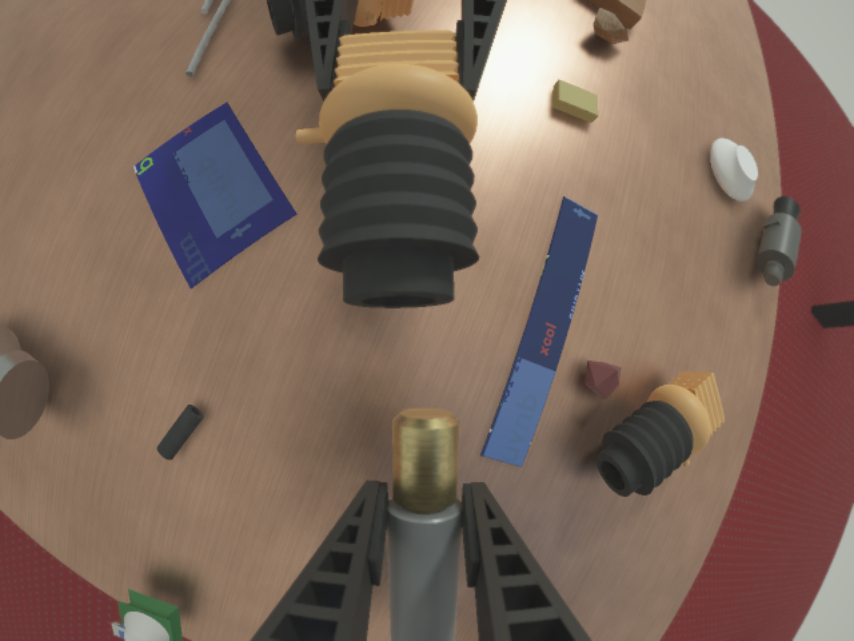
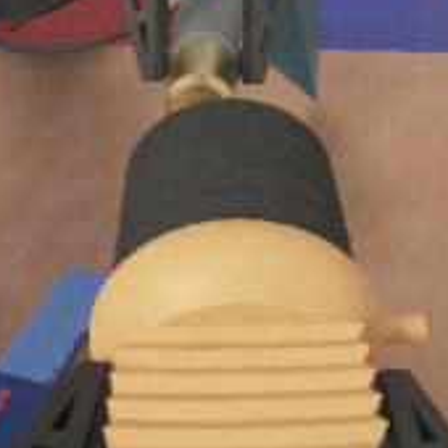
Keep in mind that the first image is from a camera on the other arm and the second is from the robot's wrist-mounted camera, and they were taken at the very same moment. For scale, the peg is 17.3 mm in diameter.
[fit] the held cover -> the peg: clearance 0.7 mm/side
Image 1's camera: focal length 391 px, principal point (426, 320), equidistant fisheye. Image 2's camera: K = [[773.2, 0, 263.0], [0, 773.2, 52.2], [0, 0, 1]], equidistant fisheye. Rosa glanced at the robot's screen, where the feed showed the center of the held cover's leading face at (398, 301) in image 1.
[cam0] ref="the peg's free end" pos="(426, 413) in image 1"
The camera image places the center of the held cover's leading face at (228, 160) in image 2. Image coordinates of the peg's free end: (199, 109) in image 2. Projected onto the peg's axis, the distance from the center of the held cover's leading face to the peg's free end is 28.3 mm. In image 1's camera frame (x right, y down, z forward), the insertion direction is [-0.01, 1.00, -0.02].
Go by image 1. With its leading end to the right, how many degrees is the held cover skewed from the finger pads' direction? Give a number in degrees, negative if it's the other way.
4

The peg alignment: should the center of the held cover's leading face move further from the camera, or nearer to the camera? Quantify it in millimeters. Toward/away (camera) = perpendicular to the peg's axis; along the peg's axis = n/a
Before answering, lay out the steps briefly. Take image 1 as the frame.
Image 1: leading end at (398, 301), peg at (426, 413)
Image 2: leading end at (228, 160), peg at (199, 109)
Let g be the gap along the axis, d the offset away from image 1's camera, and s the offset to the right in image 1
s ≈ -7.3 mm
In image 1 it looks 27.1 mm out along the axis: 0.98 g + 0.22 d + 0.01 s = 27.1
In image 2 it looks 9.7 mm out along the axis: 0.44 g + 0.89 d + 0.12 s = 9.7
Solving: g = 28.2 mm, d = -2.1 mm
So: further, 2.1 mm

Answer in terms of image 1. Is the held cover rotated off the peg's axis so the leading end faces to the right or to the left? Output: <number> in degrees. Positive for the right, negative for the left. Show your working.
Leading end at (398, 301)
50 mm back along its center line: (398, 127)
If it were straight, that would be at (404, 120)
The difference has a component of 6.1 px to the left
At about 3.59 px/mm, that's 6.1 / 3.59 = 1.7 mm
Its rear end leans asin(1.7 / 50) = 2° that way, so its leading end points to the right
So: 2

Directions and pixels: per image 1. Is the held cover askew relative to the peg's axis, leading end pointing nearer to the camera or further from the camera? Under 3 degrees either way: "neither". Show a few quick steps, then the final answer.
If it were straight, the held cover would be seen about 94° from end-on
It's seen about 98° from end-on
Its rear end leans 98 - 94 = 4° further from the camera, so its leading end points nearer to the camera
So: nearer
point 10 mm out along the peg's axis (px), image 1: (426, 374)
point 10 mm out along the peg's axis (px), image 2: (197, 128)
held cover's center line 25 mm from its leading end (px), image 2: (231, 237)
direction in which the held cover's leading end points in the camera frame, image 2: [-0.06, -0.43, 0.90]
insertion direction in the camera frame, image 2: [-0.03, -0.37, 0.93]
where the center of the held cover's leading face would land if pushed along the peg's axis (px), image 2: (229, 101)
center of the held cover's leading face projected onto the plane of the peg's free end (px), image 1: (397, 414)

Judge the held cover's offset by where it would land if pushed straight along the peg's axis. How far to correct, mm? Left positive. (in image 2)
7.1 mm

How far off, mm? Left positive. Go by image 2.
-7.1 mm
